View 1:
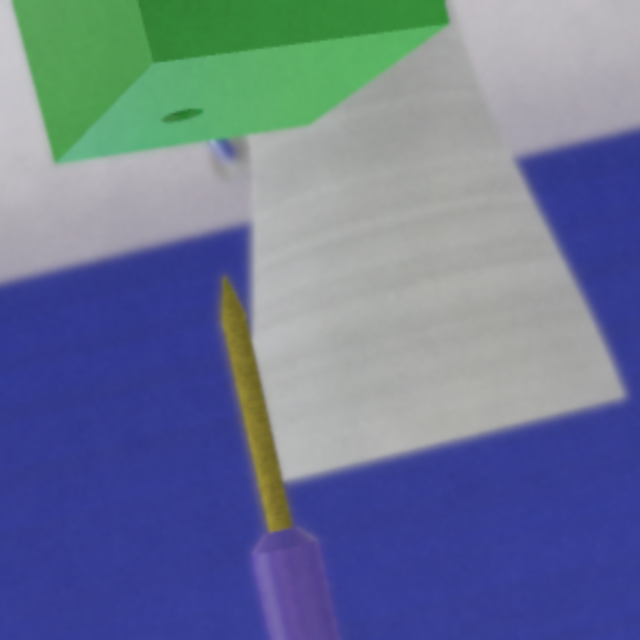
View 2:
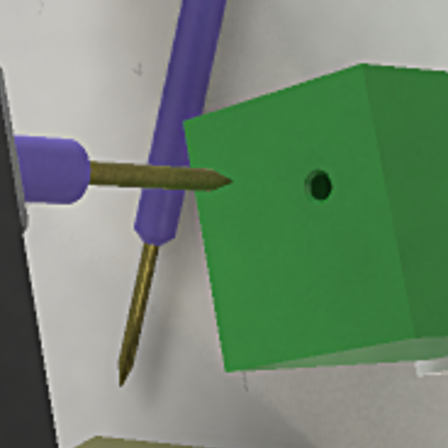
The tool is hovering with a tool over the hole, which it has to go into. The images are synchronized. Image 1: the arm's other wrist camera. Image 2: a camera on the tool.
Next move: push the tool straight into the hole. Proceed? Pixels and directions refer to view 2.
Yes. It's lined up and straight, so push it straight in.
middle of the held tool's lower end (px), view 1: (224, 274)
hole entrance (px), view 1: (182, 115)
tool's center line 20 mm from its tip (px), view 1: (274, 499)
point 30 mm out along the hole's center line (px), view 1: (268, 459)
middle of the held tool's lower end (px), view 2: (231, 181)
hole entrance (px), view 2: (318, 187)
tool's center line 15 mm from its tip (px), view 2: (133, 175)
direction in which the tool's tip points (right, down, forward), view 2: [0.79, 0.09, 0.61]
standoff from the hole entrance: 14 mm
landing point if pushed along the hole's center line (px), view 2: (314, 184)
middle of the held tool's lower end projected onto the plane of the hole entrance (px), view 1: (184, 116)
